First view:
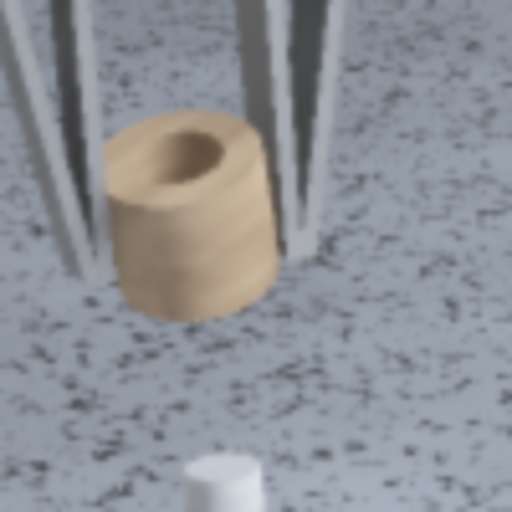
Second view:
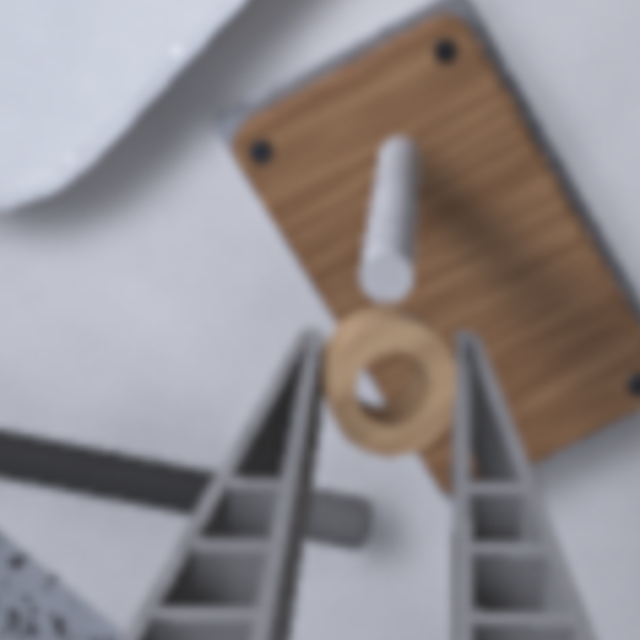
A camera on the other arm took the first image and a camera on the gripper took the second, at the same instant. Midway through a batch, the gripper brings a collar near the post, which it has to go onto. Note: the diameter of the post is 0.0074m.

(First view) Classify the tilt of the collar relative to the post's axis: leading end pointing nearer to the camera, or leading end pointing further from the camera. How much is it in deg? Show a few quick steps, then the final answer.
If it were straight, the collar would be seen about 73° from end-on
It's seen about 54° from end-on
Its rear end leans 73 - 54 = 19° nearer to the camera, so its leading end points further from the camera
Answer: Further, 19°
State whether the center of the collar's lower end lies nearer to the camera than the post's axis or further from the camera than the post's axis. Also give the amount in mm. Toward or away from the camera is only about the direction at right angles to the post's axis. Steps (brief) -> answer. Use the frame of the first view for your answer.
The first view: leading end at (199, 274), post at (222, 467)
The second view: leading end at (380, 368), post at (386, 277)
Let g be the gap along the axis, d the offset away from the first view's camera, and s the offset to the right in the first view
s ≈ -1.1 mm
In the first view it looks 18.8 mm out along the axis: 0.94 g + 0.35 d = 18.8
In the second view it looks 11.6 mm out along the axis: 0.39 g + 0.92 d - 0.1 s = 11.6
Solving: g = 18.2 mm, d = 4.8 mm
Answer: Further, 4.8 mm
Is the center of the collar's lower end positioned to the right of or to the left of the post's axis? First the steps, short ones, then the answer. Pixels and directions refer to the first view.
Leading end at (199, 274), post at (222, 467)
Gap along the axis ≈ 18.4 mm
Pushed straight on, it lands at (210, 451)
Its miss has a component of 11.5 px to the left
Scale that way ≈ 10.2 px/mm
Offset = 11.5 / 10.2 = 1.1 mm
Answer: Left
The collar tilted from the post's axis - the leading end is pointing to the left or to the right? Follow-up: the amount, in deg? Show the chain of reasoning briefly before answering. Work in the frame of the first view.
Leading end at (199, 274)
10 mm back along its center line: (183, 190)
If it were straight, that would be at (193, 174)
The difference has a component of 10.2 px to the left
At about 10.48 px/mm, that's 10.2 / 10.48 = 1.0 mm
Its rear end leans asin(1.0 / 10) = 6° that way, so its leading end points to the right
Answer: Right, 6°
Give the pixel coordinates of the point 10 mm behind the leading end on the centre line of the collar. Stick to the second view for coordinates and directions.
(389, 383)
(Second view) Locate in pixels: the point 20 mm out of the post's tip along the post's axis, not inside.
(379, 339)
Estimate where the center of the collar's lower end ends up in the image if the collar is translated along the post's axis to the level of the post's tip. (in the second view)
(387, 309)
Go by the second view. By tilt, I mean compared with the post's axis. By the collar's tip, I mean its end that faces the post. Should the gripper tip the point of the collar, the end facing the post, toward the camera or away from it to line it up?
Toward the camera
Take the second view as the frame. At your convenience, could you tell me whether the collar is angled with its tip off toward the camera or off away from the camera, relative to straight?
Away
